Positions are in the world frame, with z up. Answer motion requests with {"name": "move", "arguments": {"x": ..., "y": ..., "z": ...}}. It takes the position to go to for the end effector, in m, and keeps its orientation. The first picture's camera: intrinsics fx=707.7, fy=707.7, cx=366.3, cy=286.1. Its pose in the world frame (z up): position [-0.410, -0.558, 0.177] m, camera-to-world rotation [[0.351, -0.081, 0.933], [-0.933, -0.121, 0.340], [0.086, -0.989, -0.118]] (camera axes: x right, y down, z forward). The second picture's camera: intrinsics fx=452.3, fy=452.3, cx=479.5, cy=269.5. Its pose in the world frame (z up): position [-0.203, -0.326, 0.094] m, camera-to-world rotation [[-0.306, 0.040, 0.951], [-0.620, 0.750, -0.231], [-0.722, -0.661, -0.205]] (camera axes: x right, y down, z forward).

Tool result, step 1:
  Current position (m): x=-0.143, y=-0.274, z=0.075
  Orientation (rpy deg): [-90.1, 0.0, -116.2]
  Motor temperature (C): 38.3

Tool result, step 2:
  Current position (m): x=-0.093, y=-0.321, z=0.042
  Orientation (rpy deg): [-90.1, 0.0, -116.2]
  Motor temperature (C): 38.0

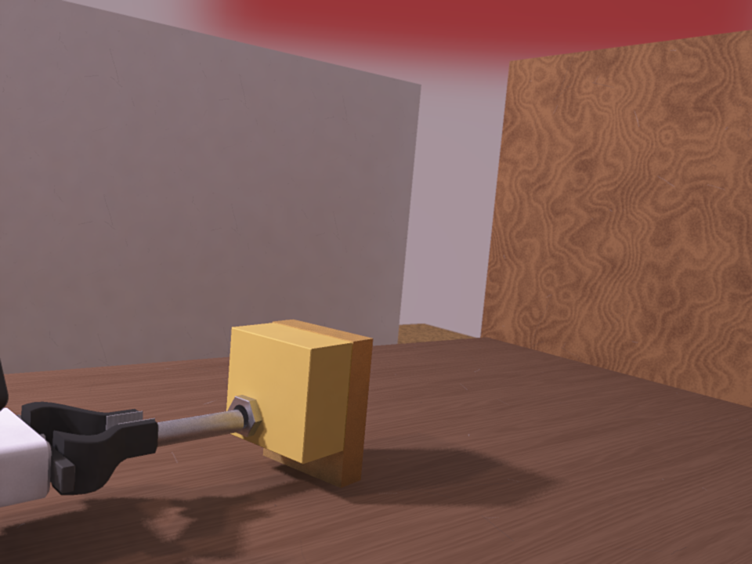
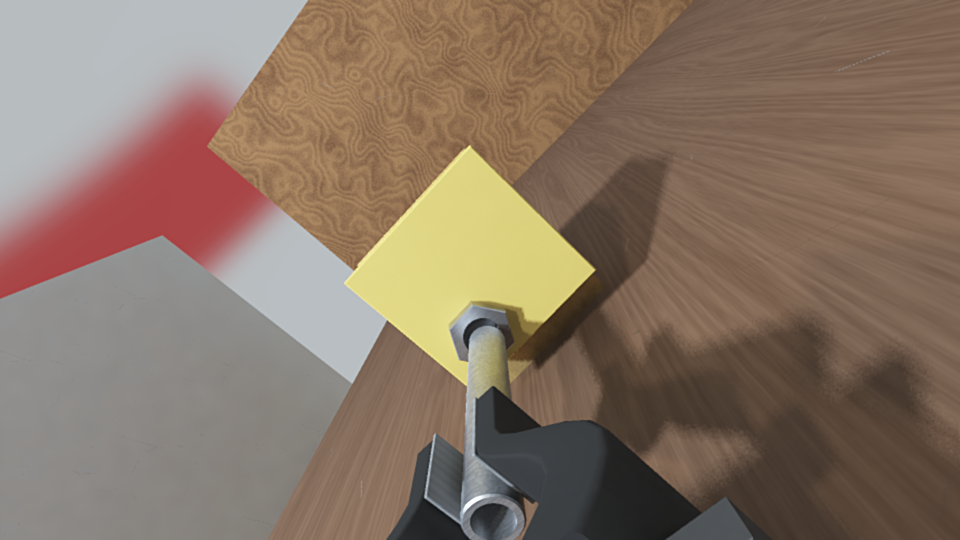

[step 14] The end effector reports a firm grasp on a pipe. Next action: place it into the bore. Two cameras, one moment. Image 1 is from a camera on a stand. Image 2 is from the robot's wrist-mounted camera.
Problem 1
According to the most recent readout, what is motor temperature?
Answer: 38.0 C
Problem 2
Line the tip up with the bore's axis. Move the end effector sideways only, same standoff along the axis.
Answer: {"name": "move", "arguments": {"x": -0.093, "y": -0.321, "z": 0.044}}
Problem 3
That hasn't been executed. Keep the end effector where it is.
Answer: {"name": "move", "arguments": {"x": -0.093, "y": -0.321, "z": 0.042}}
